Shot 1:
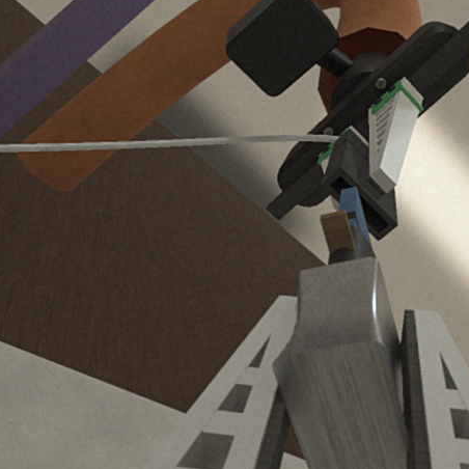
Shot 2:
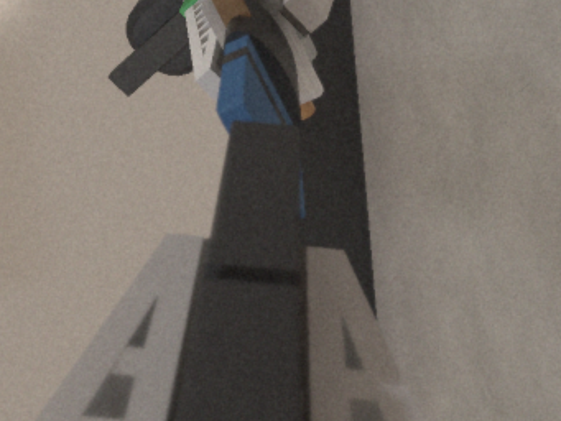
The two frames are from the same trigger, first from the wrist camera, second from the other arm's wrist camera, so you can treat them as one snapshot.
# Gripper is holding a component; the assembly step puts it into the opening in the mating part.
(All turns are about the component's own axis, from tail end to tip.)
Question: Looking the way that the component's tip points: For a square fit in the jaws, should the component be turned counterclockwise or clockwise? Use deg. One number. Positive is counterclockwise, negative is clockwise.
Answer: -17.8

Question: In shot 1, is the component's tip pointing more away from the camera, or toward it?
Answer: Away

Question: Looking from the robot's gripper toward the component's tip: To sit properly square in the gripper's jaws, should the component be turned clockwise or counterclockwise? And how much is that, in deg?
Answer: 17.8 degrees clockwise

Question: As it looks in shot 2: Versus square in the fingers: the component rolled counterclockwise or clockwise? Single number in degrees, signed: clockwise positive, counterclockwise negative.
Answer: +17.8

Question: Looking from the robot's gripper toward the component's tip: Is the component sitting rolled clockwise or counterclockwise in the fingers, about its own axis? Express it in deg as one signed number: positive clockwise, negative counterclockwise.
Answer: -17.8
